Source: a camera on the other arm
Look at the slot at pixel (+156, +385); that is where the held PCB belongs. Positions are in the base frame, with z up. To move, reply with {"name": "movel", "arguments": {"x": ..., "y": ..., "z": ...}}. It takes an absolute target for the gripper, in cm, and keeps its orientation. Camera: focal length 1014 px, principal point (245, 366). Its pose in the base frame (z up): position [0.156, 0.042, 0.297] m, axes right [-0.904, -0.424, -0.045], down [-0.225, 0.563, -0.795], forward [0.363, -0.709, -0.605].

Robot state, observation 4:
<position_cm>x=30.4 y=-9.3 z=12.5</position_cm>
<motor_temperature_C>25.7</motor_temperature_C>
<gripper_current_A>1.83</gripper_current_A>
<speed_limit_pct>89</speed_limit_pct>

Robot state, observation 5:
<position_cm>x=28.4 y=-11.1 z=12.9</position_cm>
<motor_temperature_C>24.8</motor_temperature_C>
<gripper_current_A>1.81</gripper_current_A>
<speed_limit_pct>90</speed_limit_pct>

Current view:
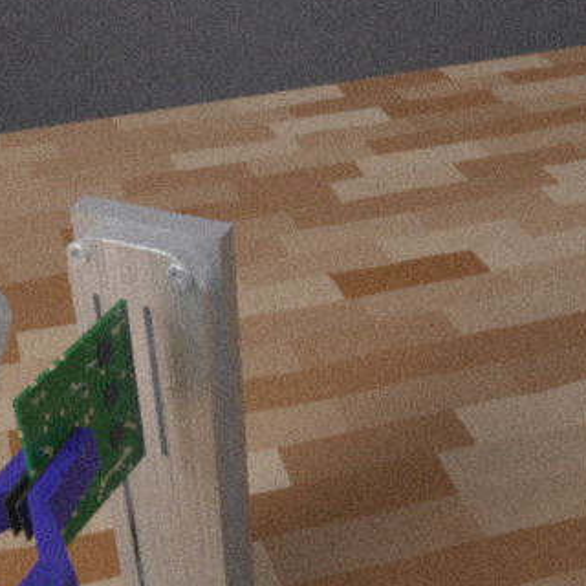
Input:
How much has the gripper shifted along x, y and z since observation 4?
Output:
x=-2.0 y=-1.8 z=0.4

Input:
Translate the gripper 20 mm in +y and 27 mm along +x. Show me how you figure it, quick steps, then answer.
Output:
Now at x=28.4 y=-11.1 z=12.9
Move by x=2.7 y=2.0 z=0.0
x: 28.4 + 2.7 = 31.1
y: -11.1 + 2.0 = -9.1
z: 12.9 + 0.0 = 12.9
Answer: {"name": "movel", "arguments": {"x": 31.1, "y": -9.1, "z": 12.9}}
